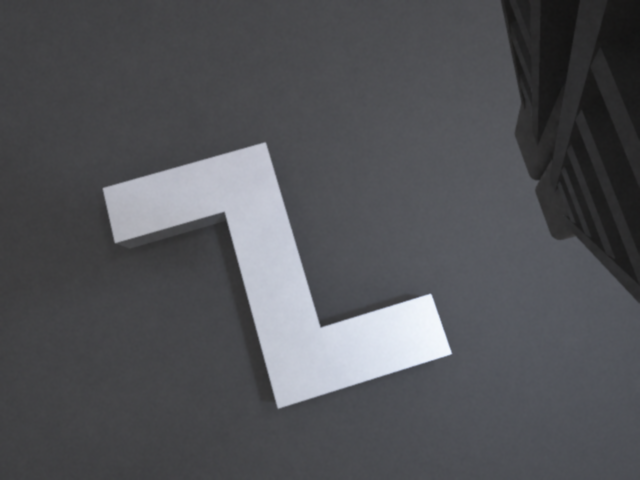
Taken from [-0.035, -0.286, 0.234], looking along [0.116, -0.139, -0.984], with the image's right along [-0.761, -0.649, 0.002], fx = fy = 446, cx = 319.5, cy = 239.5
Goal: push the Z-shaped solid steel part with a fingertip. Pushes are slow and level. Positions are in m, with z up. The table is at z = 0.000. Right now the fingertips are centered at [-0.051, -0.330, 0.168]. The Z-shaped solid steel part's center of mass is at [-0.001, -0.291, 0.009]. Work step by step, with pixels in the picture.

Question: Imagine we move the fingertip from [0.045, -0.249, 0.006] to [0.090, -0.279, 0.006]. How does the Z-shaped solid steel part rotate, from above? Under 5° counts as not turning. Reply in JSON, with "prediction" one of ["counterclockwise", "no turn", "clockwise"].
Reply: Center of mass: [273, 270]
Path: [153, 274] to [130, 178]
Looking along the push, its line passes 0.060 m left of the center of mass.
Pushing on the left turns it clockwise.
Answer: {"prediction": "clockwise"}
